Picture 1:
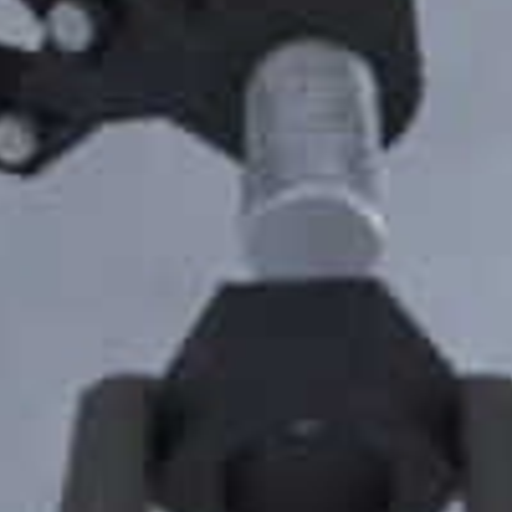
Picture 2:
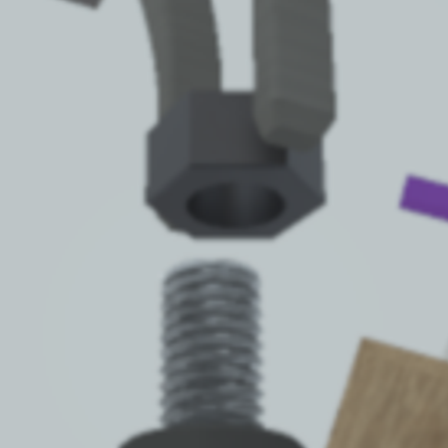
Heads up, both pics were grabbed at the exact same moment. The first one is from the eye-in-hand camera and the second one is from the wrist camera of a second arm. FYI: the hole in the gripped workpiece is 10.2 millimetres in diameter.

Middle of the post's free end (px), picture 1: [312, 246]
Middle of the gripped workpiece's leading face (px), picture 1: [306, 371]
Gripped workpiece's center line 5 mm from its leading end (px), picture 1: [306, 438]
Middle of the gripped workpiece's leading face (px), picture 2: [235, 206]
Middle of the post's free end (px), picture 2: [211, 276]
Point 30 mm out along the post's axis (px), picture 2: [209, 22]
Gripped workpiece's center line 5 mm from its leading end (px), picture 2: [235, 163]
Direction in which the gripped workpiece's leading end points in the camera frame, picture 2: [0.01, 0.94, -0.34]
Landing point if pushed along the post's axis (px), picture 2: [236, 280]
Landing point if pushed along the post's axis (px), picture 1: [306, 276]

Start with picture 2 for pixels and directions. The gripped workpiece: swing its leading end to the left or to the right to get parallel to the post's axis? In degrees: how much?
0 deg

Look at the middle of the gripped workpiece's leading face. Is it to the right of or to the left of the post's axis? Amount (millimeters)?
Right, 2.5 mm

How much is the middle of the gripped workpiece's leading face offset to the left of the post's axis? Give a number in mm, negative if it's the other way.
-2.5

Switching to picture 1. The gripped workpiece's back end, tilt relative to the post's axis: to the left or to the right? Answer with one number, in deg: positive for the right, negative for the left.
0
